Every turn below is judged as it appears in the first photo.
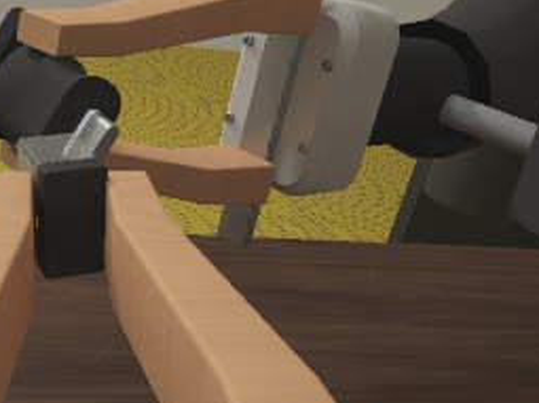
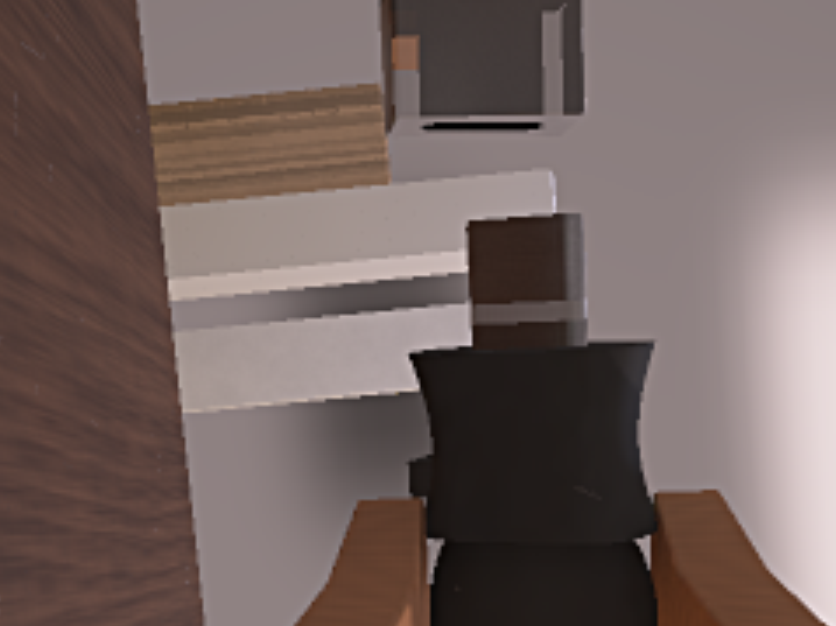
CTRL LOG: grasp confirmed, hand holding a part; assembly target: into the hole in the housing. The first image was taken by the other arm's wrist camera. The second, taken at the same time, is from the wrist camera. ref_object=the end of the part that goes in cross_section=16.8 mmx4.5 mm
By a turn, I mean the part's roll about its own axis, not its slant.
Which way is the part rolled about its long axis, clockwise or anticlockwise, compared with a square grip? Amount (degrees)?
Clockwise, 24.3°
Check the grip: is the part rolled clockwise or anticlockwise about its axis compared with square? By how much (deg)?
Clockwise, 24.3°
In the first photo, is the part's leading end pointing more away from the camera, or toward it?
Toward
